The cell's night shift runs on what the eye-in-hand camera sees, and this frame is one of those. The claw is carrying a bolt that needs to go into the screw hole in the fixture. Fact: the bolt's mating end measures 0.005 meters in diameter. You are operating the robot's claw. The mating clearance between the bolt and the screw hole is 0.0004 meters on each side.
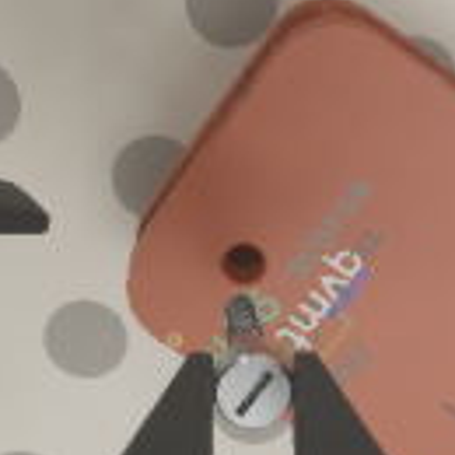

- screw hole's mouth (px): (243, 265)
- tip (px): (242, 310)
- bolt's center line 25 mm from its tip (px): (253, 389)
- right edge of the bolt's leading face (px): (260, 310)
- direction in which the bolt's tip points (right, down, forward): [-0.03, -0.35, 0.94]
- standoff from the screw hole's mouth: 8 mm
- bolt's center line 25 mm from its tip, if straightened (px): (240, 390)
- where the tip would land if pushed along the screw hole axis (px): (242, 288)
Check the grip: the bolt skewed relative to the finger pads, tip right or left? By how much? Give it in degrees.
left, 3.4°
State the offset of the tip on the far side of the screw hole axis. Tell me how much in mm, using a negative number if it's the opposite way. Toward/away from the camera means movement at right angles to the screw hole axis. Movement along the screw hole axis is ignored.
+3
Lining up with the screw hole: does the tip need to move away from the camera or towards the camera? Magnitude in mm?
towards, 3 mm
